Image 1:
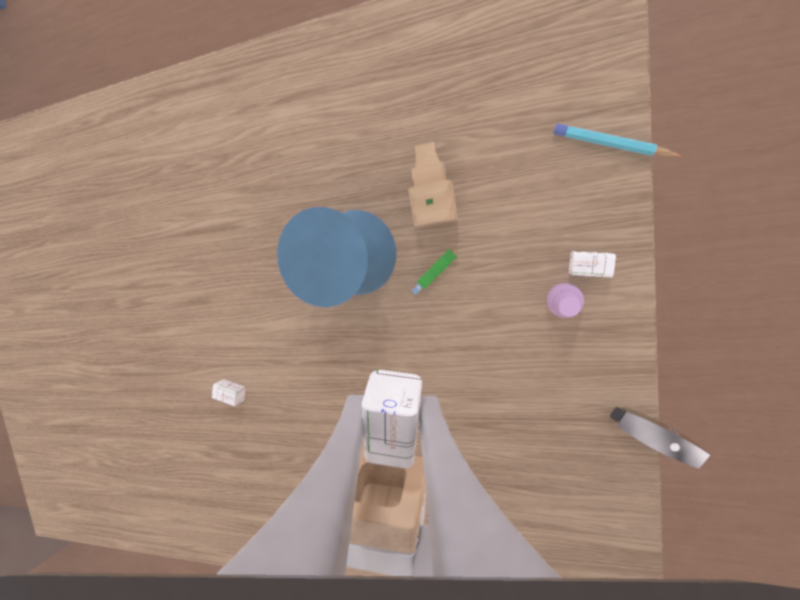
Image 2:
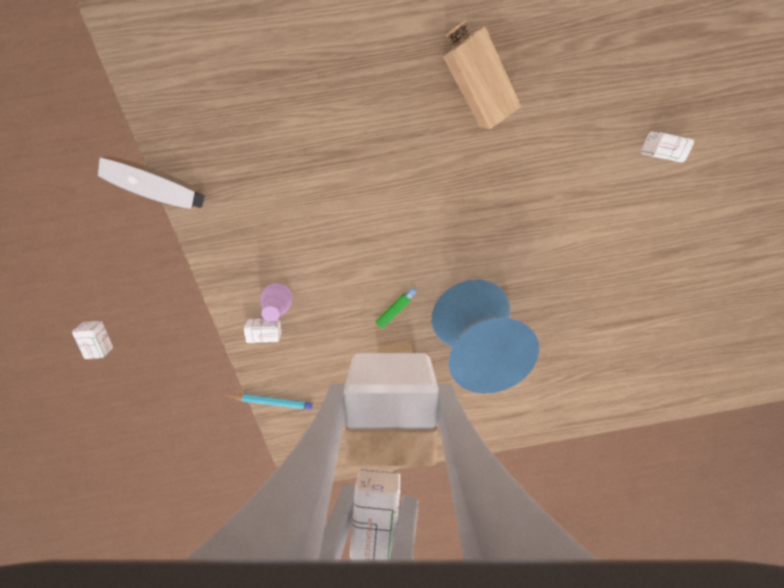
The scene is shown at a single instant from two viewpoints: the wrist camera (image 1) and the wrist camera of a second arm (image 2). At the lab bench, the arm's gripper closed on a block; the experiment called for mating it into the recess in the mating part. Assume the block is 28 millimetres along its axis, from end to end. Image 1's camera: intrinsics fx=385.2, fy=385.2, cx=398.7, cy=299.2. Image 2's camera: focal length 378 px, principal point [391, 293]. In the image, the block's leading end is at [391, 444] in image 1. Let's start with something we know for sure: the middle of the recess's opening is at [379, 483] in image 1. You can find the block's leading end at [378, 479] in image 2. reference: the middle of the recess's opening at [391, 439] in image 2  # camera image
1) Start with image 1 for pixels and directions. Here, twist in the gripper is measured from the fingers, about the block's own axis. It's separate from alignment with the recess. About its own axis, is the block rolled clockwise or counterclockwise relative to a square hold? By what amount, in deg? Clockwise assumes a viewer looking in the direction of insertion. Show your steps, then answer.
Across its tip, its midline runs from [369, 441] to [414, 447]
Square in the fingers, that would run from [369, 444] to [414, 444]
So it's rolled about 9° clockwise
Final answer: clockwise, 9°
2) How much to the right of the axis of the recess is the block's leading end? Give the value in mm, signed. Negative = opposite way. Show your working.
Tip at [391, 444], recess at [379, 483]
Gap along the axis ≈ 18.6 mm
Pushed straight in, it lands at [393, 482]
Its miss has a component of 13.9 px right
Scale that way ≈ 2.69 px/mm
Offset = 13.9 / 2.69 = 5.2 mm
Final answer: 5.2
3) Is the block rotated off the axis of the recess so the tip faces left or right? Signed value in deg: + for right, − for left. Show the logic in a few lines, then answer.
Tip at [391, 444]
20 mm back along its center line: [392, 407]
If it were straight, that would be at [389, 398]
The difference has a component of 2.1 px right
At about 3.06 px/mm, that's 2.1 / 3.06 = 0.7 mm
Its rear end leans asin(0.7 / 20) = 2° that way, so its tip points left
Final answer: -2
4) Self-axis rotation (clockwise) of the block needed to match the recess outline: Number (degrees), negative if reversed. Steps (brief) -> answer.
Across its tip, its midline runs from [369, 441] to [414, 447]
Matched to the recess, that would run from [370, 440] to [414, 448]
So it's rolled about 2° counterclockwise
Final answer: 2
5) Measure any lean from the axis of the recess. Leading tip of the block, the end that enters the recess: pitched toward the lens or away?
Away
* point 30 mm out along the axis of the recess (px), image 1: [375, 420]
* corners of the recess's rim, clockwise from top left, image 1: [363, 460], [408, 467], [399, 509], [348, 500]
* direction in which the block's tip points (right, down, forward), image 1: [-0.02, 0.82, 0.57]
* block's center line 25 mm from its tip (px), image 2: [373, 541]
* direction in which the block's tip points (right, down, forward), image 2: [0.08, -1.00, -0.05]
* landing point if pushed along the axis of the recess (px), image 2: [378, 437]
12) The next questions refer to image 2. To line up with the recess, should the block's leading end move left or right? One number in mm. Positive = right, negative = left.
4.9
